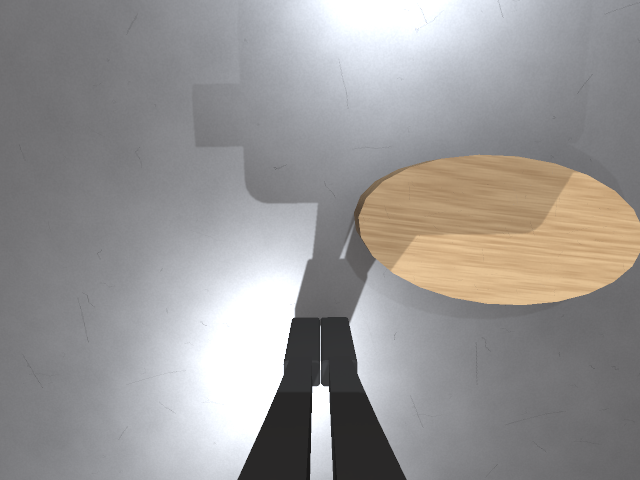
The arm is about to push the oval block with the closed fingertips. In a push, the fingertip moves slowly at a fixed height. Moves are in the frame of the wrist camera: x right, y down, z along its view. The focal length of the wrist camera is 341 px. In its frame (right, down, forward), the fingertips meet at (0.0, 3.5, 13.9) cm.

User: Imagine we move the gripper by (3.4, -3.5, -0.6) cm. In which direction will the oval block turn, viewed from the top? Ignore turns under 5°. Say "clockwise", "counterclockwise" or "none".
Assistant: clockwise
